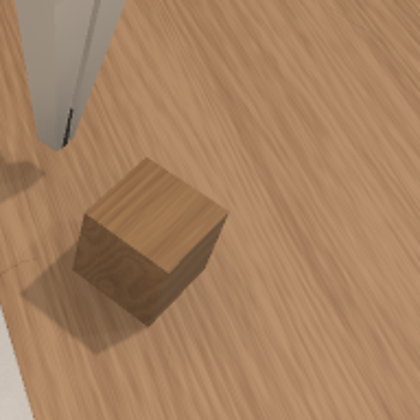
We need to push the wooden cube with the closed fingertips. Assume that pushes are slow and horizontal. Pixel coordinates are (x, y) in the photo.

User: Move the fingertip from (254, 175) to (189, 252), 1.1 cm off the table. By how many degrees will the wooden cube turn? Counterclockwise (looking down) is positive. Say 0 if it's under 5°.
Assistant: -19
